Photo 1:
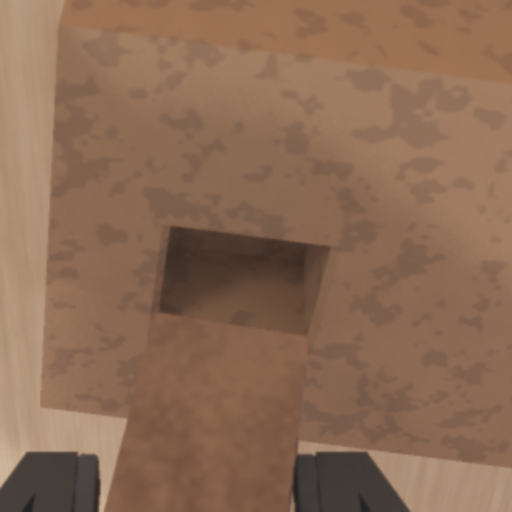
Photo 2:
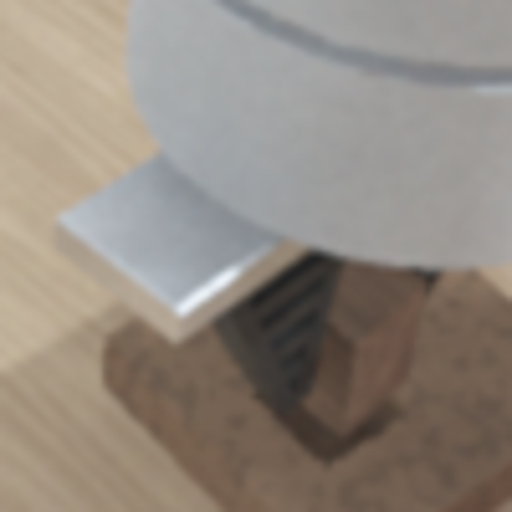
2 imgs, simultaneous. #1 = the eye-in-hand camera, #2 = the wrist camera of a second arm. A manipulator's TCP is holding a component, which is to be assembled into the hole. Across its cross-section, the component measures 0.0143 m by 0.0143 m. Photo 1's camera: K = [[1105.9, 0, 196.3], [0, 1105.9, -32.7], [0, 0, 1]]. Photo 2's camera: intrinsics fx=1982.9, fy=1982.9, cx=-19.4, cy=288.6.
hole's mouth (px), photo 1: (240, 294)
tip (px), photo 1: (230, 368)
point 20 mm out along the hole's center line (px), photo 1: (231, 481)
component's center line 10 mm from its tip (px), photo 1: (212, 467)
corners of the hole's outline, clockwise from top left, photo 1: (169, 230), (331, 251), (304, 352), (155, 332)
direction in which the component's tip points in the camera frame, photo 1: [0.19, -0.59, 0.78]
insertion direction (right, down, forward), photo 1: [0.07, -0.57, 0.82]
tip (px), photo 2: (339, 379)
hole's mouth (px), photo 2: (331, 404)
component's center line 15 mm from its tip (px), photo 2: (346, 327)
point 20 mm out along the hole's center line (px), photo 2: (346, 325)
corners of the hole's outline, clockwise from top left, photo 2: (258, 396), (335, 347), (405, 413), (327, 465)
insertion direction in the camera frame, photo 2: [0.03, 0.63, 0.78]
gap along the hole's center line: 8.1 mm
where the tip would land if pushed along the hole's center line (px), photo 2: (333, 410)
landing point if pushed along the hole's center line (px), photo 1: (234, 299)

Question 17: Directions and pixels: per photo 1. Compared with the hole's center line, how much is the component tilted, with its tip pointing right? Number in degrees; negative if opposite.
7

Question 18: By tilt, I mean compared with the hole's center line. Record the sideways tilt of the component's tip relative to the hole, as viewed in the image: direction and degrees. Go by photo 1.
Right, 7°

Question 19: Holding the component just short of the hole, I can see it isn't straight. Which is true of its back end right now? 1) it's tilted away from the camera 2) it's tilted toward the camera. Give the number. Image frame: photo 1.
1

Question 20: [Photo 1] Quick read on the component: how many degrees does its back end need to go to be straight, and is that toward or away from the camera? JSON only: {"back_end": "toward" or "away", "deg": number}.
{"back_end": "toward", "deg": 3}

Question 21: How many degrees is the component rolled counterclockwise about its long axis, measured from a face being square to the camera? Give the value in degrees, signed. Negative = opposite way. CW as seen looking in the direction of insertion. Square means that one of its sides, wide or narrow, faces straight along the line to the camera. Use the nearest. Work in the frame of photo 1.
5

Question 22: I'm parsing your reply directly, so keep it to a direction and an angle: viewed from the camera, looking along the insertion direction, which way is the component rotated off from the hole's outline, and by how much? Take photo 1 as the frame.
counterclockwise 6°

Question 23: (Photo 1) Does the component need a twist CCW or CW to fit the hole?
It needs a 6° twist CW.

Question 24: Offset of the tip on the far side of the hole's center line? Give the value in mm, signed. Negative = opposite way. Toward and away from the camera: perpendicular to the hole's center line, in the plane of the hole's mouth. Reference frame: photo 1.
0.9

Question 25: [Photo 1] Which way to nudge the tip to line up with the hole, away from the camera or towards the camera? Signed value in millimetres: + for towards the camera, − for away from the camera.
0.9
